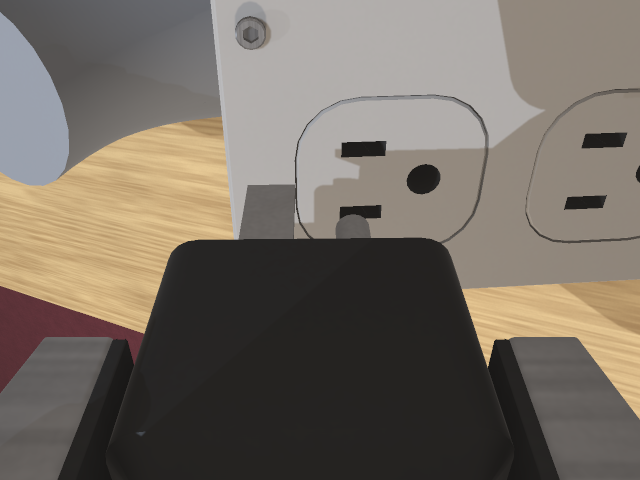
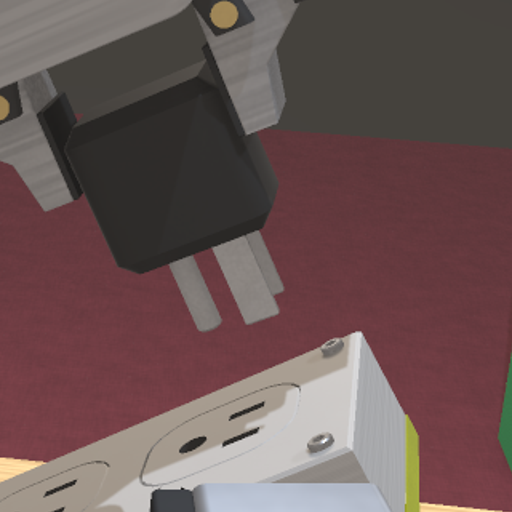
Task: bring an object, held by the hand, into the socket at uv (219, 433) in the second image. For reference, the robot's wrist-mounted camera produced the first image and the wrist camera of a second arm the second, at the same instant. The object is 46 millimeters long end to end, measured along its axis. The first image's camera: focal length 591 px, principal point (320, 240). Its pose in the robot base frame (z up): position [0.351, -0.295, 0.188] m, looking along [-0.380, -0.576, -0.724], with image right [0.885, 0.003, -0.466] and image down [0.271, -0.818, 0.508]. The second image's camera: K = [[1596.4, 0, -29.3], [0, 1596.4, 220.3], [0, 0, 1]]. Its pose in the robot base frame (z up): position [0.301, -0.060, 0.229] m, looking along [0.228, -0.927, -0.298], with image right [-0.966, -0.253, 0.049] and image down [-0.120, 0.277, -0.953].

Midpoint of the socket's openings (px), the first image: (390, 180)
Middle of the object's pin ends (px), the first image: (310, 227)
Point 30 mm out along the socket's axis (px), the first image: (431, 290)
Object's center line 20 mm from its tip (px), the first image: (310, 325)
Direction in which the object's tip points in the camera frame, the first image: [-0.02, -0.57, 0.82]
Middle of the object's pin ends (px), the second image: (240, 316)
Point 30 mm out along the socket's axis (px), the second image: (146, 299)
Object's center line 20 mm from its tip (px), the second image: (197, 219)
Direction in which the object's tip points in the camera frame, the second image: [0.42, 0.89, 0.15]
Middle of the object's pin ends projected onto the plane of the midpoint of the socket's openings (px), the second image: (292, 413)
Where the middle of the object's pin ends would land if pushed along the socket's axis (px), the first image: (301, 158)

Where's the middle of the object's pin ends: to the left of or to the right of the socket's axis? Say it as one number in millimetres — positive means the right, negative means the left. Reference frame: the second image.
13.8

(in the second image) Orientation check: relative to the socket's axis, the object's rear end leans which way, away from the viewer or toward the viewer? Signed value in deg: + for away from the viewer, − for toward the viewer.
-1

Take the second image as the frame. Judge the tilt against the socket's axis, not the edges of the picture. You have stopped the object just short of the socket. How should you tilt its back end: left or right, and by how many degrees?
Left, 4°

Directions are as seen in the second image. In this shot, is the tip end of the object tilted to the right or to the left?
It's tilted to the left.

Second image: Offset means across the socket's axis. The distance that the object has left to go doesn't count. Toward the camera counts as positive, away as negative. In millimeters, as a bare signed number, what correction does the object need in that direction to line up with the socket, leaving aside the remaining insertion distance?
-9.0

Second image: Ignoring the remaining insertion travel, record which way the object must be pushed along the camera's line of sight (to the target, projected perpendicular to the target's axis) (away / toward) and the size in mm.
Away, 9.0 mm

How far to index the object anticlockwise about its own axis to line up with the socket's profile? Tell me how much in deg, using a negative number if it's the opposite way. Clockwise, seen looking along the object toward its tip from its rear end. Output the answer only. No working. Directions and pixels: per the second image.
0
